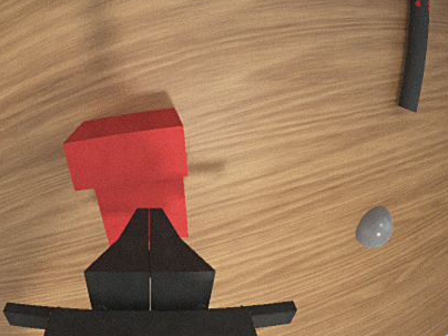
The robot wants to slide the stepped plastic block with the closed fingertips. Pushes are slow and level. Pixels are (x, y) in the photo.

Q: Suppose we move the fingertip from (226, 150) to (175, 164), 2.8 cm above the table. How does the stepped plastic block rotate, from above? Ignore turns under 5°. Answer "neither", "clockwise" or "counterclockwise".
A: neither

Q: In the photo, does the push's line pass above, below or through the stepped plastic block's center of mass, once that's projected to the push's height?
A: Through it

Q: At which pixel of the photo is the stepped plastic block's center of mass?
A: (134, 167)
